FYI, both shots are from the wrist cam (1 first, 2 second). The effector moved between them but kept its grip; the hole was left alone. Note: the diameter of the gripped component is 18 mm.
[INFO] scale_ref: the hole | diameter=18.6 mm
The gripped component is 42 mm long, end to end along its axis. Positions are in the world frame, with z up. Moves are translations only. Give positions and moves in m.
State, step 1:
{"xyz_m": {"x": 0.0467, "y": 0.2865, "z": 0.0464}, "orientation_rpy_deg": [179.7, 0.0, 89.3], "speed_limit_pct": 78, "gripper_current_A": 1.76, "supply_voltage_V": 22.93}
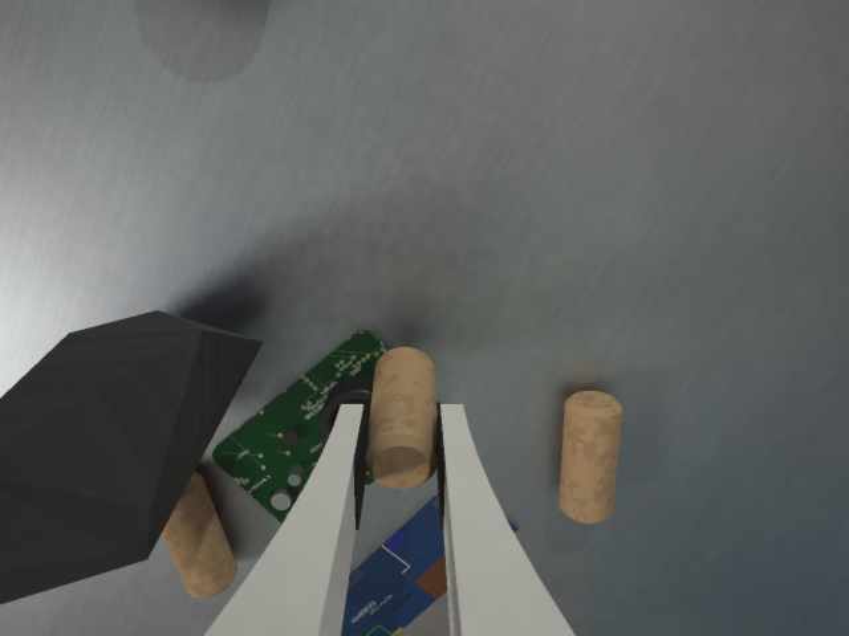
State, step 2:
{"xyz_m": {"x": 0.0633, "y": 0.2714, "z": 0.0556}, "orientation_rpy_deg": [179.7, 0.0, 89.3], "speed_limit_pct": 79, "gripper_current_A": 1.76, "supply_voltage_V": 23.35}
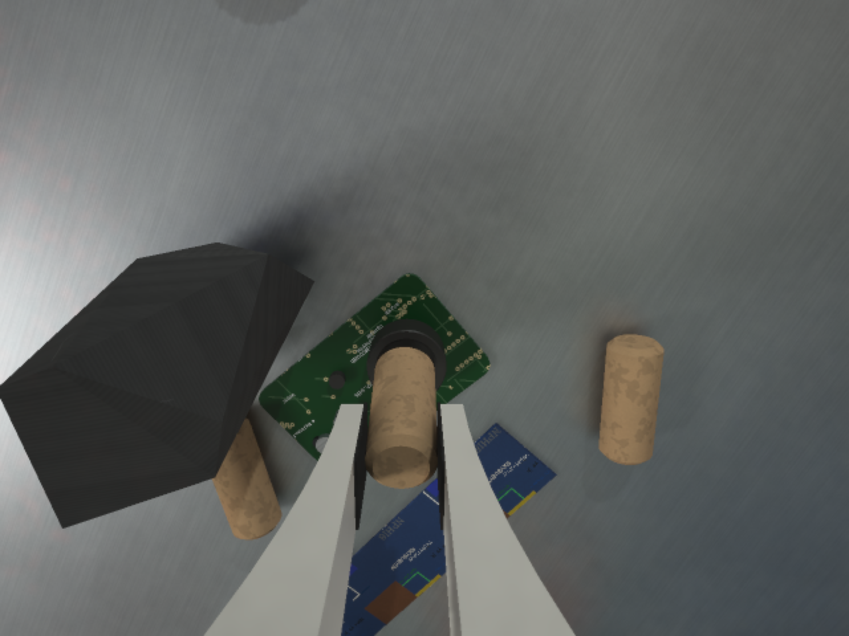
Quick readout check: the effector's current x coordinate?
0.0633
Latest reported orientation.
[179.7, 0.0, 89.3]
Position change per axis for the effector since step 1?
{"x": 0.0166, "y": -0.0151, "z": 0.0092}
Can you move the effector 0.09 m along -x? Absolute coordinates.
{"x": -0.0267, "y": 0.2714, "z": 0.0556}
